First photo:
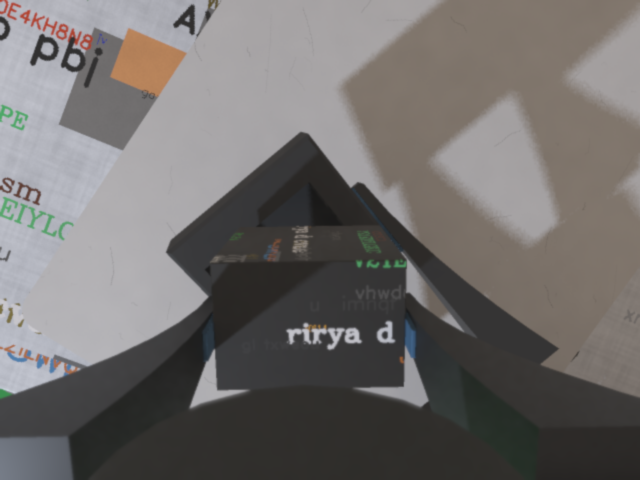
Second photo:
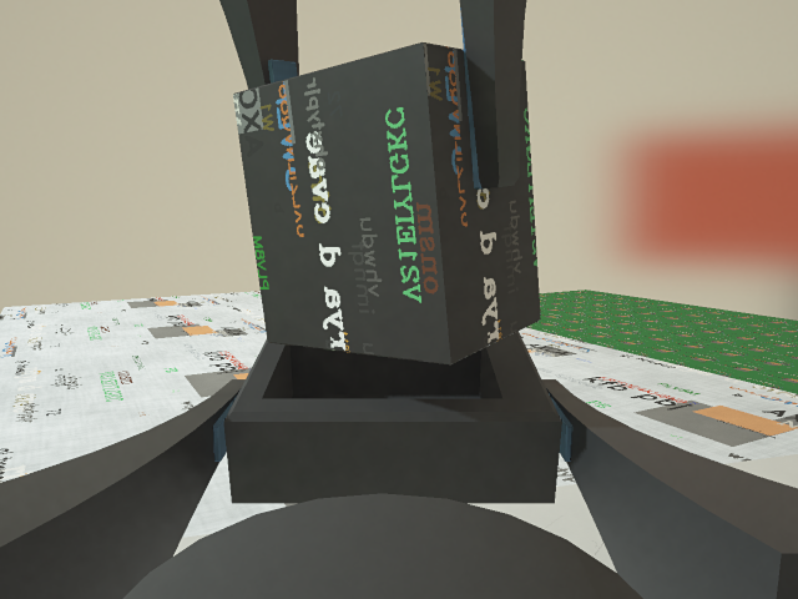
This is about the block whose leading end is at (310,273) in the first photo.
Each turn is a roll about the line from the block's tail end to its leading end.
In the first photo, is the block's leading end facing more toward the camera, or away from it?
away

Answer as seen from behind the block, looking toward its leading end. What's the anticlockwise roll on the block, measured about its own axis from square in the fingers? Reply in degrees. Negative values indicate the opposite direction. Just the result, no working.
0
